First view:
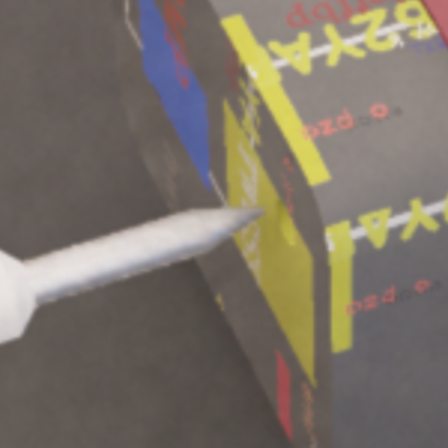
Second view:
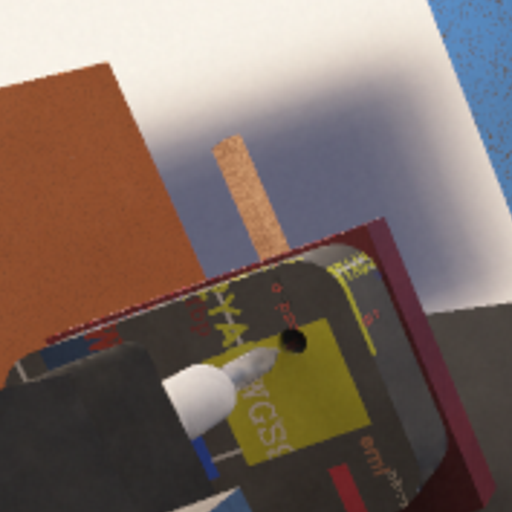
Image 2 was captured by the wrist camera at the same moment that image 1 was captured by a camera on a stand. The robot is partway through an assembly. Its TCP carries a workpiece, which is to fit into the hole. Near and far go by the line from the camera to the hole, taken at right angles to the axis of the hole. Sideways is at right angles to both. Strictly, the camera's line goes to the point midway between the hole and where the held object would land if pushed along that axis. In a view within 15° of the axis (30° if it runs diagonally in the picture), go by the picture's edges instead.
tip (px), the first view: (263, 210)
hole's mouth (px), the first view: (285, 222)
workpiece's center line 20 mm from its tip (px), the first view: (49, 277)
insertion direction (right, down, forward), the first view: [0.93, -0.30, 0.21]
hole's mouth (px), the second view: (292, 341)
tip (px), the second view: (276, 350)
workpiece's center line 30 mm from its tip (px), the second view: (183, 407)
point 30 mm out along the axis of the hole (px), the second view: (203, 396)
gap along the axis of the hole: 1 mm
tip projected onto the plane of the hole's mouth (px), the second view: (279, 349)
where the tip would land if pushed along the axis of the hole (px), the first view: (275, 206)
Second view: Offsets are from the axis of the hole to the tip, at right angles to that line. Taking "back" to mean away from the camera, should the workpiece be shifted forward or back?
forward
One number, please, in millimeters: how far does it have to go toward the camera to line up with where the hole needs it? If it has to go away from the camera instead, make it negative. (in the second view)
+2 mm
